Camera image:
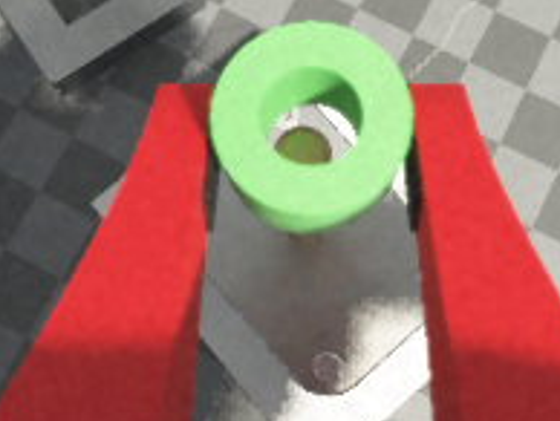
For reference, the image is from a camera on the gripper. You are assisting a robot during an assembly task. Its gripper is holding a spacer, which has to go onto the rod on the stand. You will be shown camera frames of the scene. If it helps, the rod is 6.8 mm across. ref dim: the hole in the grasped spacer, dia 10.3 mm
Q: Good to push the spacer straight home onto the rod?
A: Yes. It's lined up and straight, so push it straight on.
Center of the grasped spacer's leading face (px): [311, 148]
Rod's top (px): [302, 152]
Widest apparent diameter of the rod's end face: 42 px
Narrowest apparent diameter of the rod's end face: 41 px
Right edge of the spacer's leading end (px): [399, 148]
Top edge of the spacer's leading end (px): [311, 65]
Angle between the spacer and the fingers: 58°
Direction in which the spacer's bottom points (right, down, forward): [0.00, 0.24, 0.97]

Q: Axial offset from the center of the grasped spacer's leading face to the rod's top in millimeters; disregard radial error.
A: Can't tell exactly from nearly end-on: roughly 0 to 7 mm. A look from the side would help.
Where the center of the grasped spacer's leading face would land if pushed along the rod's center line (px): [311, 153]
